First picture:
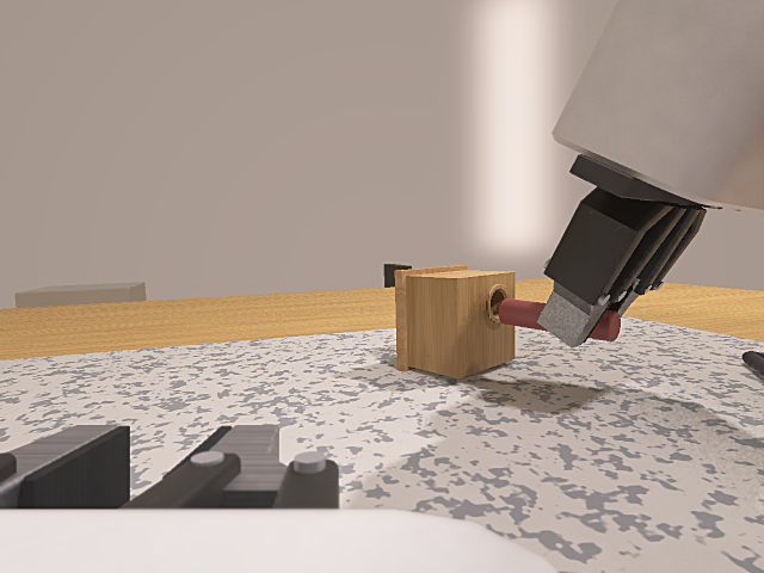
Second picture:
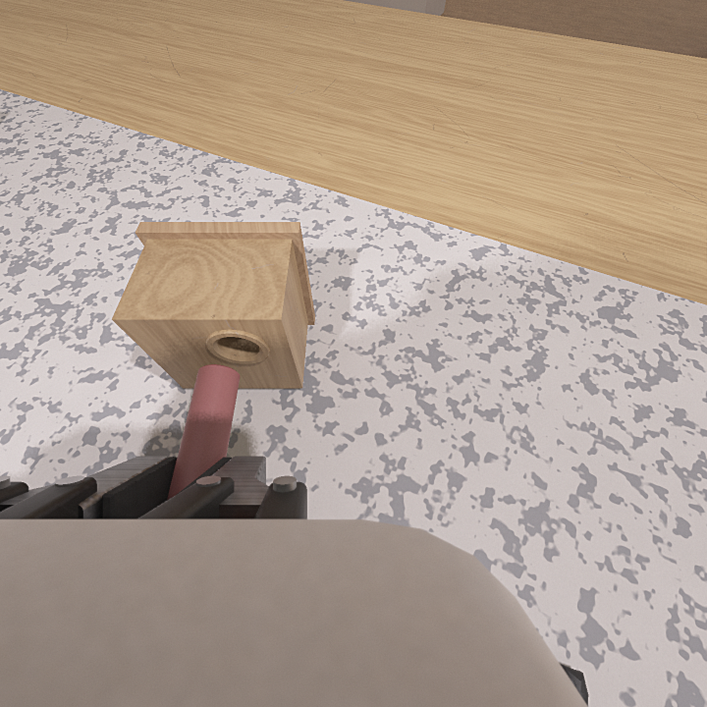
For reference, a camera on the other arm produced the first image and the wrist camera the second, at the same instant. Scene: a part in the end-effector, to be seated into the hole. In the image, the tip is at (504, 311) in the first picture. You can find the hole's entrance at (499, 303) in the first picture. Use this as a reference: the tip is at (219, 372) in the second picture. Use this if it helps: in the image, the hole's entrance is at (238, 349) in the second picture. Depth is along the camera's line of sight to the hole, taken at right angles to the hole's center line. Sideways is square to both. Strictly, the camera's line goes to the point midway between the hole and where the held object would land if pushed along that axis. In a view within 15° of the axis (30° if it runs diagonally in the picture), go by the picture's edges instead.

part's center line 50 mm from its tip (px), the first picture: (613, 326)
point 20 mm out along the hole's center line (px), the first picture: (535, 306)
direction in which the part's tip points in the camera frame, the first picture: [-0.68, -0.08, 0.73]
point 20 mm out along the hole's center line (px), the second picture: (226, 408)
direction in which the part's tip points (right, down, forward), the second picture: [0.00, -0.88, 0.48]
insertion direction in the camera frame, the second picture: [0.00, -0.86, 0.51]
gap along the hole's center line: 7 mm
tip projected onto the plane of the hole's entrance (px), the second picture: (224, 354)
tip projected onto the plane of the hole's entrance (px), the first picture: (493, 309)
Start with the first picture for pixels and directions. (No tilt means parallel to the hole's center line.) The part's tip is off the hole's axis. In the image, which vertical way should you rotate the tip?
Down
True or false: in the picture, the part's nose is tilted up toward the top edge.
True
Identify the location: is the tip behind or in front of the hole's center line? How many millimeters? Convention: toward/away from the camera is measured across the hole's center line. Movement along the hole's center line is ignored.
in front, 5 mm
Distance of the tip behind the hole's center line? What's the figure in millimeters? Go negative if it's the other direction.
-5
